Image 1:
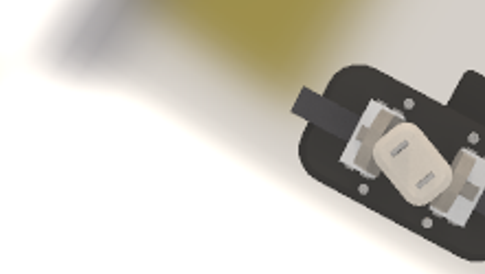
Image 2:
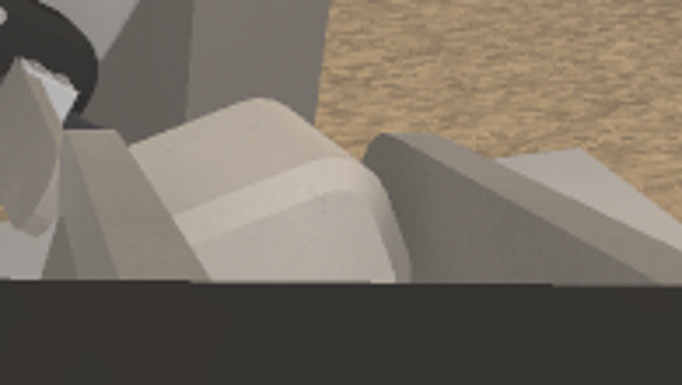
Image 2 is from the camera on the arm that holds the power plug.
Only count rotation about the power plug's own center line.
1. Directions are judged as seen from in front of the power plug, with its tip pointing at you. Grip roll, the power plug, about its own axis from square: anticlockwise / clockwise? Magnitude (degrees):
Clockwise, 22 deg

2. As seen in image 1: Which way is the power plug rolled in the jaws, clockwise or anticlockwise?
Clockwise

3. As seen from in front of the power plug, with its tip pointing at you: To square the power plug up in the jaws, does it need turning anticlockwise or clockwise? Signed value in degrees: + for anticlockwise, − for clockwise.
22

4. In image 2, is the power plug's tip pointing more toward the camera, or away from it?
Away
